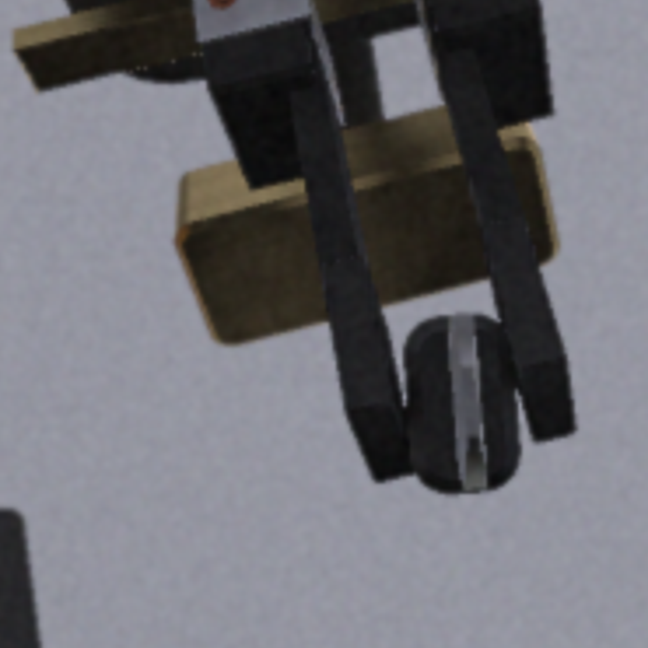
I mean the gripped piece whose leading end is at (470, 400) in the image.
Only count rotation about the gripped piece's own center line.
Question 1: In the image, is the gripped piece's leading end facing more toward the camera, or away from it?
toward

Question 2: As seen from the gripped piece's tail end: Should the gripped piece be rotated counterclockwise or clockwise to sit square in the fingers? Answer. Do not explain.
clockwise
